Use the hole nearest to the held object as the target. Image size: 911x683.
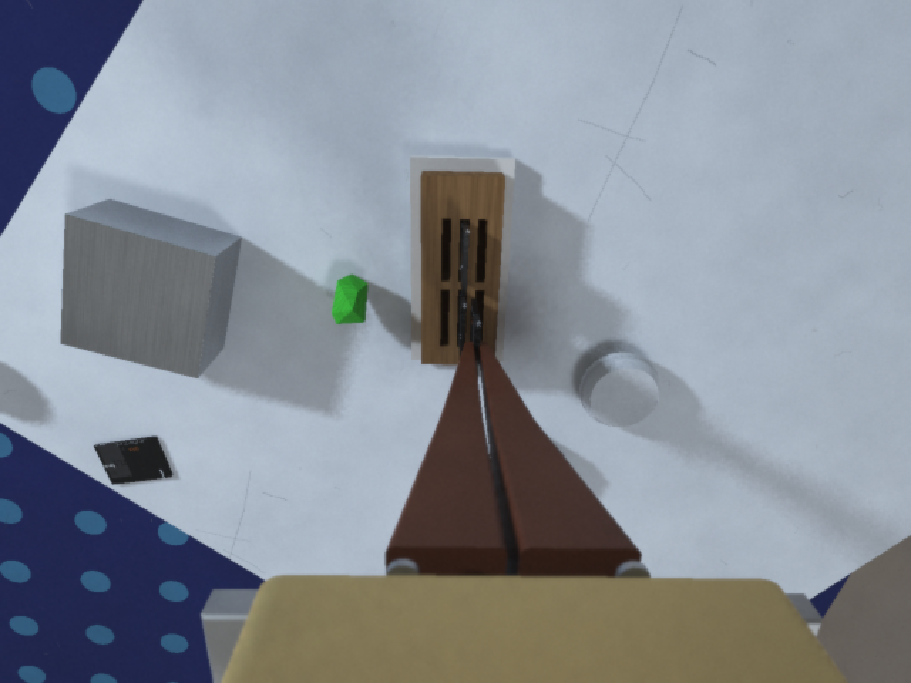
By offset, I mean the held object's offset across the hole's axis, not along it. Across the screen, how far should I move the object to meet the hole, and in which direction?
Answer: 2.7 mm to the right

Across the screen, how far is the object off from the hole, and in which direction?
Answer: 2.7 mm to the left

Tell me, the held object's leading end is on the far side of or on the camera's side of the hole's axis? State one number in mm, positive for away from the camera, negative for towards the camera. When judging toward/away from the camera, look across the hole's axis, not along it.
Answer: -0.9

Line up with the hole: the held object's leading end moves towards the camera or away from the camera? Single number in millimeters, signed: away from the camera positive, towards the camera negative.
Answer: 0.9

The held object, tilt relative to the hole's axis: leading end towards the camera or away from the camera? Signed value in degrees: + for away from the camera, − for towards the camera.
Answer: 2
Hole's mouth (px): [478, 319]
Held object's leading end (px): [472, 326]
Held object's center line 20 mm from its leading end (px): [474, 345]
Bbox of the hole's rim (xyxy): [473, 290, 484, 347]
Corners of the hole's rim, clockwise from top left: [475, 290], [484, 290], [481, 347], [473, 347]
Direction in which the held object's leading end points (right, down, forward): [-0.01, -0.38, 0.92]
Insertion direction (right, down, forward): [-0.01, -0.41, 0.91]
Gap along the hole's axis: 9.0 mm
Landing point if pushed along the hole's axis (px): [471, 318]
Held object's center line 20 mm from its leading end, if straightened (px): [474, 346]
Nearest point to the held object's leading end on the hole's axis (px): [479, 327]
